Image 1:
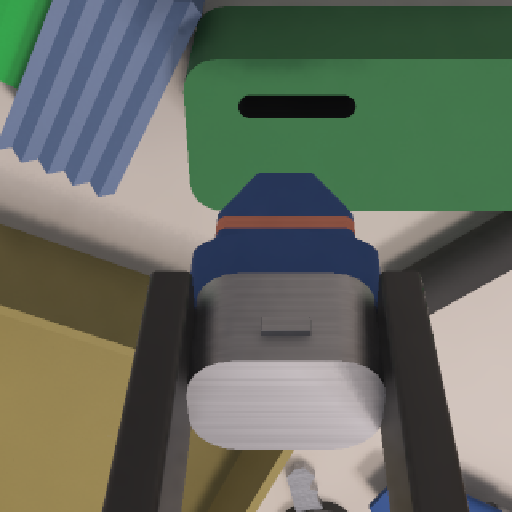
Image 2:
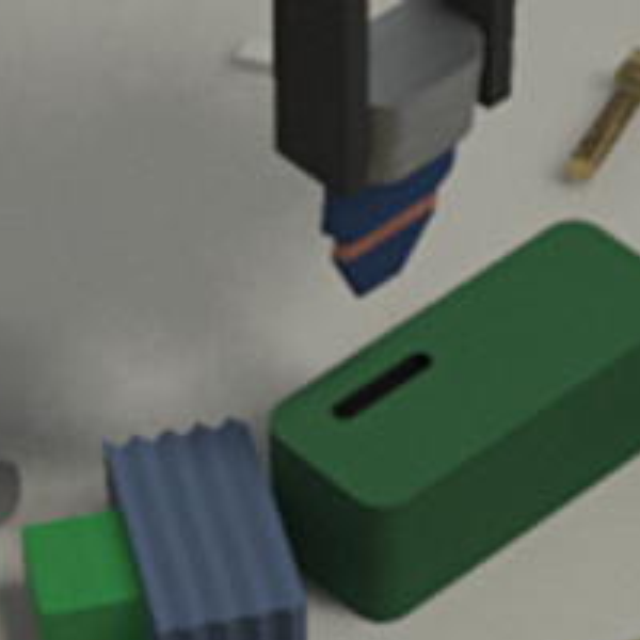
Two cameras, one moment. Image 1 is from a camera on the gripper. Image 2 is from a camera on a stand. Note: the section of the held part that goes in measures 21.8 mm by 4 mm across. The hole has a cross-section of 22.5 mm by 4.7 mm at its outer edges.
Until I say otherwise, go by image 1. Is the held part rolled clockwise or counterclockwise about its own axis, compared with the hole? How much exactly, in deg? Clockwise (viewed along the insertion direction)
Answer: 0.0 degrees

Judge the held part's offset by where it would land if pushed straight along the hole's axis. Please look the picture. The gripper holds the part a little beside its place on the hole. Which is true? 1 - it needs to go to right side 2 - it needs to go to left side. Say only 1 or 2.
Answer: 1

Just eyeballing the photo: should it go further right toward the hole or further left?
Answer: It should go further right.

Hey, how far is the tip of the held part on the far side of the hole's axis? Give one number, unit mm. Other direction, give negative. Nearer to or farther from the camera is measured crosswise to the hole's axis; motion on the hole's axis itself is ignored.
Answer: +1

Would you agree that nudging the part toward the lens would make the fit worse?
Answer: No

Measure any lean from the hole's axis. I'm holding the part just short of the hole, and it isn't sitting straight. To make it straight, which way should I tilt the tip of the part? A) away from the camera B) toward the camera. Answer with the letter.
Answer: A

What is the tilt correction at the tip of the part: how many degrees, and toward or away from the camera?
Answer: 5.9° away from the camera

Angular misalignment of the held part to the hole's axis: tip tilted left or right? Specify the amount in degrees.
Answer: 0.0 degrees

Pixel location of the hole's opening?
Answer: (296, 106)

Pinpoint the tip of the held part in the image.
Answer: (285, 177)

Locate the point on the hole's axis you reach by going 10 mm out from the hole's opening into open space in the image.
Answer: (297, 129)

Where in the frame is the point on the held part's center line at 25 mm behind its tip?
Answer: (285, 272)

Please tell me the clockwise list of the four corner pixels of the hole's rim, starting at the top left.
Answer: (238, 95), (355, 95), (354, 118), (239, 118)

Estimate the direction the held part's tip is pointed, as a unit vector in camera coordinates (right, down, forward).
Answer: [0.00, -0.68, 0.73]

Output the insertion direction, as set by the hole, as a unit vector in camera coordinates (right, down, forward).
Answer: [0.00, -0.60, 0.80]

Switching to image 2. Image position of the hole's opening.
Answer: (382, 386)

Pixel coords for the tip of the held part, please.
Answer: (377, 282)

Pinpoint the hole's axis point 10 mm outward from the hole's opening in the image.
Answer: (382, 344)

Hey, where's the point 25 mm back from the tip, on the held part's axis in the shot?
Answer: (390, 176)

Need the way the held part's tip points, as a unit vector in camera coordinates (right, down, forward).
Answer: [-0.01, 0.57, 0.82]

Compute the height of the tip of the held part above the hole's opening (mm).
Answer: 26

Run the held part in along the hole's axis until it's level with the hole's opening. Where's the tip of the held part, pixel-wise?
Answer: (376, 395)

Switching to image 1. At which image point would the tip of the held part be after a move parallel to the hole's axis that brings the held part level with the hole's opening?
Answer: (285, 112)

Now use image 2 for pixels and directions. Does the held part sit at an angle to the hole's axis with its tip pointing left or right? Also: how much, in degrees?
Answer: 4.1 degrees left

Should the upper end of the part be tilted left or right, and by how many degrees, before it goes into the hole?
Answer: Left, 4.1 degrees
